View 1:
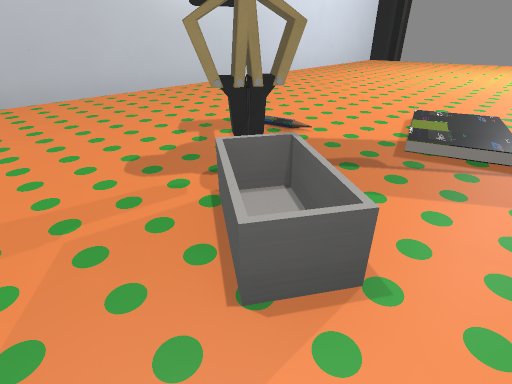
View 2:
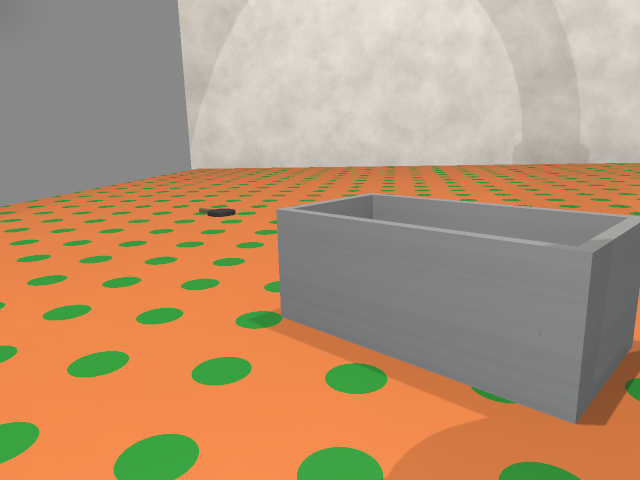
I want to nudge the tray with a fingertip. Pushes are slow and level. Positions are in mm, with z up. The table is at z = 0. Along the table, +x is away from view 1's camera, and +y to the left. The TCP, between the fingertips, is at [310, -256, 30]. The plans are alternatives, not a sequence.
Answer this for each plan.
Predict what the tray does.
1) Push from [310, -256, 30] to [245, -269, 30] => It slides along with almost no turn.
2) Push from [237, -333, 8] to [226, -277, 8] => It slides along with almost no turn.
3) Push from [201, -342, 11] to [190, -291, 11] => It slides, and turns clockwise by about 30° (seen from above).
